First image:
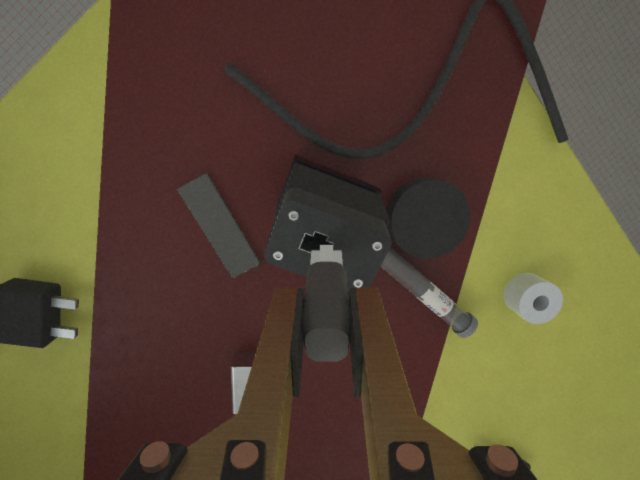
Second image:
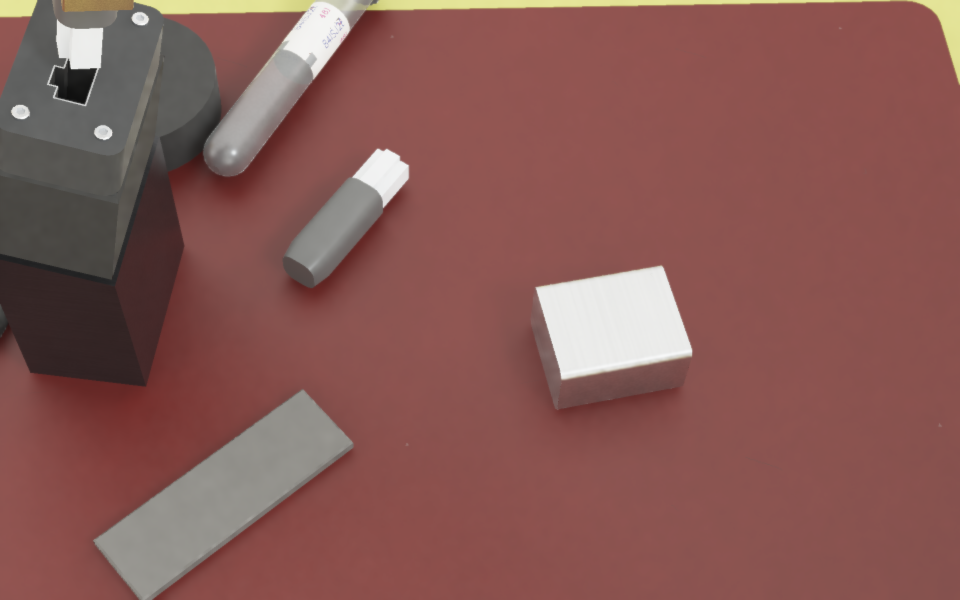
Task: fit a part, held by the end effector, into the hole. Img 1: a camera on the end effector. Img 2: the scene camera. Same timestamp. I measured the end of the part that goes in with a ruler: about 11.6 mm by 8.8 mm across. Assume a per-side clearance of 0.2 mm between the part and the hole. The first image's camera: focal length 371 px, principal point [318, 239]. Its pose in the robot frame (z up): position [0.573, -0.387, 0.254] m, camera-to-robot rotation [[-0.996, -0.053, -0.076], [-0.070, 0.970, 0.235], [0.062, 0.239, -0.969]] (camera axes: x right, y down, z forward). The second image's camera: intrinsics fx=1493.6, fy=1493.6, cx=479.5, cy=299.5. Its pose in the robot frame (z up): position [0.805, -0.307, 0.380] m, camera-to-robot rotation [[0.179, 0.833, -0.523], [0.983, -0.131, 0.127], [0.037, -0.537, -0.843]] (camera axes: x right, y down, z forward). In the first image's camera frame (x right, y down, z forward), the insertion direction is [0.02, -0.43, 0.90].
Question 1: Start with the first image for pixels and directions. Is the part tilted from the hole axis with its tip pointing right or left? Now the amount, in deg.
0°
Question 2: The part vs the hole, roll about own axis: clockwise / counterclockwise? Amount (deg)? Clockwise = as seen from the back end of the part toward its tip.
Counterclockwise, 22°
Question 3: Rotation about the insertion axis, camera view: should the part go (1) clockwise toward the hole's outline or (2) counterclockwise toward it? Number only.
1
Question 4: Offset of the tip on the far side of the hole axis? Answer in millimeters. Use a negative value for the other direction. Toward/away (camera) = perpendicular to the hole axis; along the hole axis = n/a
1.5
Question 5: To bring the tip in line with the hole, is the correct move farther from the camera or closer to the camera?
Closer
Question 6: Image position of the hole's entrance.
[316, 246]
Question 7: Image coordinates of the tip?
[326, 257]
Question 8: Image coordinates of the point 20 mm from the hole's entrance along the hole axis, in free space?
[315, 271]
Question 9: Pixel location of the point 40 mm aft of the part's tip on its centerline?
[326, 322]
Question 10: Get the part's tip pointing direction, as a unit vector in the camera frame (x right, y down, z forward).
[0.02, -0.43, 0.90]
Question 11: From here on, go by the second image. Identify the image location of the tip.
[82, 49]
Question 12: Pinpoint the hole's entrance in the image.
[76, 81]
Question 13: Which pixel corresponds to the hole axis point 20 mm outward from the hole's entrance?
[78, 25]
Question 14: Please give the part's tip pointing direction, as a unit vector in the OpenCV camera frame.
[-0.25, 0.50, 0.83]
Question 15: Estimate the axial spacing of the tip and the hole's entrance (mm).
6.7 mm
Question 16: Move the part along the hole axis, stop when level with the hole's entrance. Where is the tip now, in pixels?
[81, 67]
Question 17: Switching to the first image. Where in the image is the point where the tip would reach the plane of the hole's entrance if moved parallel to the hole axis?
[326, 249]
